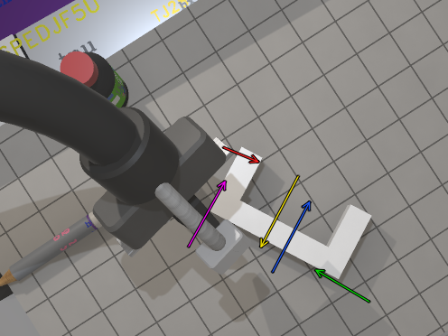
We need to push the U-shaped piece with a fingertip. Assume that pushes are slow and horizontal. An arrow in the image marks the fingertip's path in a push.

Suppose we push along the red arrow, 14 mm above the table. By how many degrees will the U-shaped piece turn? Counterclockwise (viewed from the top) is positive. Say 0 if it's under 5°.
-10
